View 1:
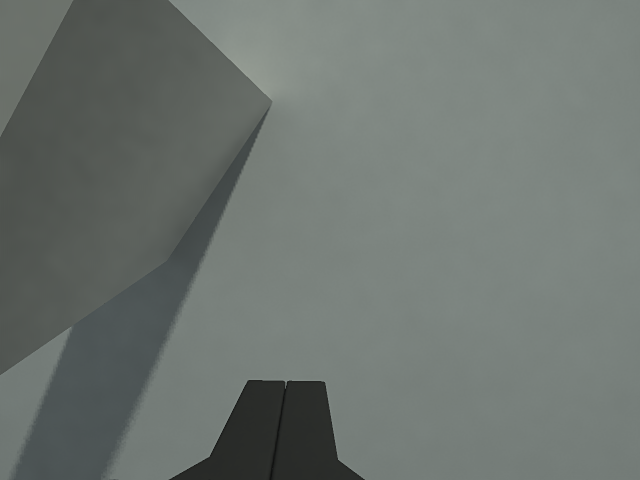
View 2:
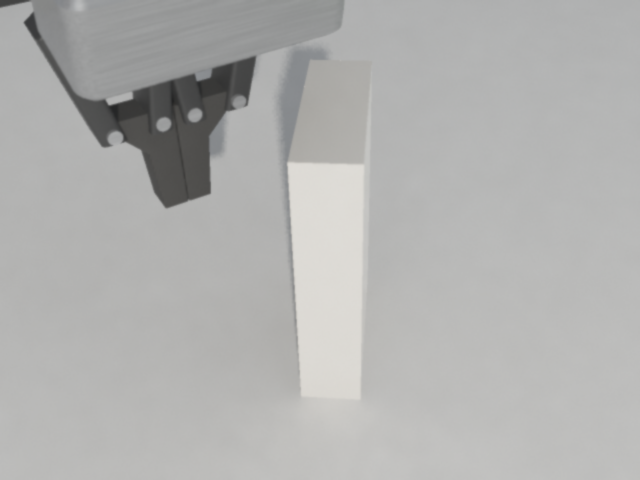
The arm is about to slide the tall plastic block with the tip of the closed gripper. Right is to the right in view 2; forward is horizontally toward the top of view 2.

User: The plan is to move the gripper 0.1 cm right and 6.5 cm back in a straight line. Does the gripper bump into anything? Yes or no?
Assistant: No
